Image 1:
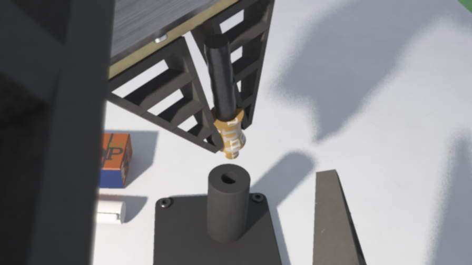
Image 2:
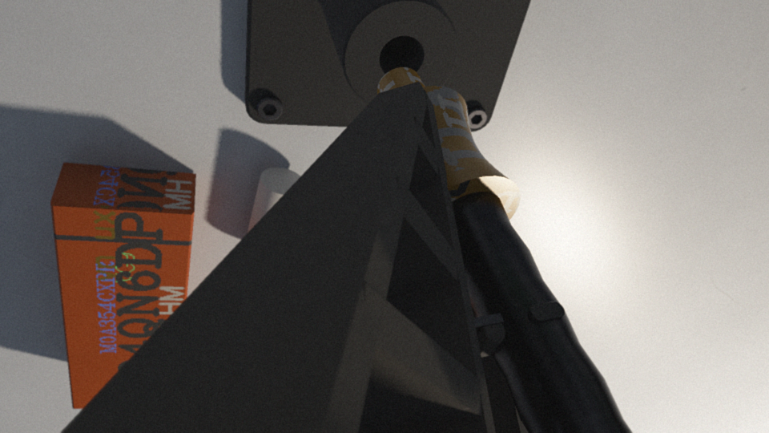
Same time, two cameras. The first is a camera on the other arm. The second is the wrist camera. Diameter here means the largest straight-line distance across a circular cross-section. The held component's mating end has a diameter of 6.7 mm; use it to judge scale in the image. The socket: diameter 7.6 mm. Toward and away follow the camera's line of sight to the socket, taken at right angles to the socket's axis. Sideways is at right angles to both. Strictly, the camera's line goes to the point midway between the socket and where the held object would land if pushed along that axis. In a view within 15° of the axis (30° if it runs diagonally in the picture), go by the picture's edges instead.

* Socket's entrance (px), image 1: (229, 177)
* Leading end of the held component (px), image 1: (231, 154)
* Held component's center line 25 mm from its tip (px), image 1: (226, 115)
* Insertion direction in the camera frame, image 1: [-0.06, 0.77, 0.64]
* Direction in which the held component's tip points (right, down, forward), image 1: [0.08, 0.66, 0.75]
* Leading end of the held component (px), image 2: (397, 85)
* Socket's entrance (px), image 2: (401, 57)
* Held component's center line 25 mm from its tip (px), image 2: (463, 210)
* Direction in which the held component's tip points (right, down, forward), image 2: [-0.31, -0.75, 0.58]
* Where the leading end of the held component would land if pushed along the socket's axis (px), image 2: (381, 50)
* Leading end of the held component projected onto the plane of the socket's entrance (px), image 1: (230, 172)
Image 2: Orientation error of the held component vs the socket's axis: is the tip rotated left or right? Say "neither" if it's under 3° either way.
neither
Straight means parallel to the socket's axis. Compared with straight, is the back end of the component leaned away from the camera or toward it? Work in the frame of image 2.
Away from the camera
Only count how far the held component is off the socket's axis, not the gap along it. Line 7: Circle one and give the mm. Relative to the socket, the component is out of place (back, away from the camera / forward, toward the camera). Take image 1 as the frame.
Back, away from the camera, 3.7 mm
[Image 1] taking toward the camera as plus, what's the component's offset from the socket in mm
-3.7 mm
